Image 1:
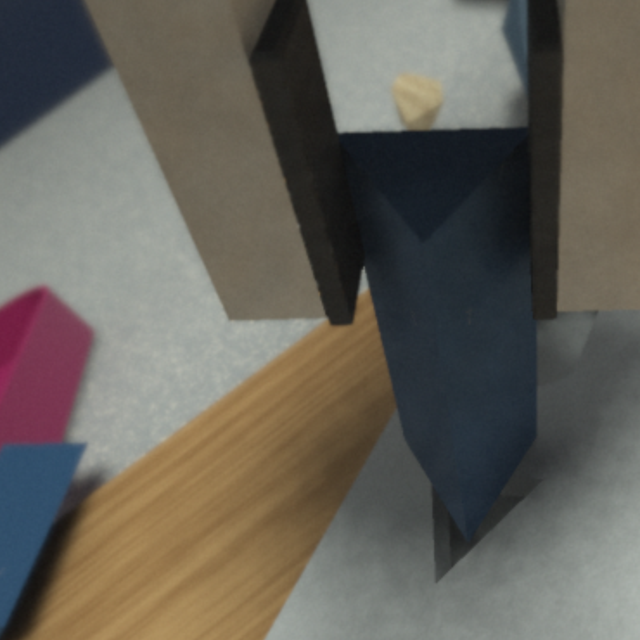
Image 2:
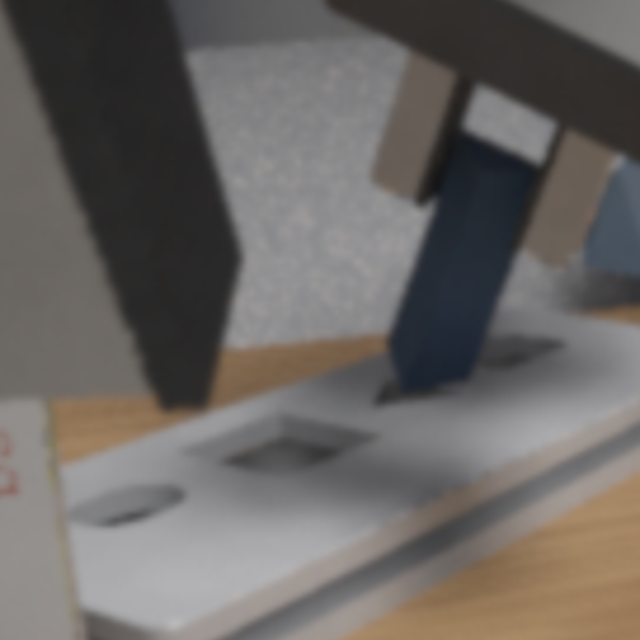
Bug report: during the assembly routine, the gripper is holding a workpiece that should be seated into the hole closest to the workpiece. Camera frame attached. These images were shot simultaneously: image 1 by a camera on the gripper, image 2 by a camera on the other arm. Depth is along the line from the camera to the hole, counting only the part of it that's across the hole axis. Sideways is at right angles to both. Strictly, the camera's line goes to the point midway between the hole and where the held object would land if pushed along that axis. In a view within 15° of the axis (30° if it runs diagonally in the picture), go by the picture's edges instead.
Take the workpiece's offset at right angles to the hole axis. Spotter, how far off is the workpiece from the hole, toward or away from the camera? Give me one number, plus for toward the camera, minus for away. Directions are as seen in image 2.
-3.3 mm
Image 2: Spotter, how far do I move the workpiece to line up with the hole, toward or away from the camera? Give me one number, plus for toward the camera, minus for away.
+3.3 mm
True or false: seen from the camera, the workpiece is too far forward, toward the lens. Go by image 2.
False
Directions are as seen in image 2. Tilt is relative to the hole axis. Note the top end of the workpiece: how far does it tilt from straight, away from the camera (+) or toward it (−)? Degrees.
-14°
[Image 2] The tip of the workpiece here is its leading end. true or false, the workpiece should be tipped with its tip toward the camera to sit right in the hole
true
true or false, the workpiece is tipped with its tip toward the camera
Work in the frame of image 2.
false
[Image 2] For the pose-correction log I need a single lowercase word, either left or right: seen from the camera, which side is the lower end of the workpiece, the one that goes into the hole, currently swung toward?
left
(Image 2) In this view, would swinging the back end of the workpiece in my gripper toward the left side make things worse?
No
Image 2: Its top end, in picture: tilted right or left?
right
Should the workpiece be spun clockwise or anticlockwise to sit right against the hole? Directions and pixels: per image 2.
clockwise
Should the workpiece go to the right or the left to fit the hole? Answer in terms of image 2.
It should go to the left.
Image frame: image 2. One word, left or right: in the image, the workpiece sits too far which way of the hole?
right
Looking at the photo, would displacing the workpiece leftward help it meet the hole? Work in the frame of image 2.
Yes
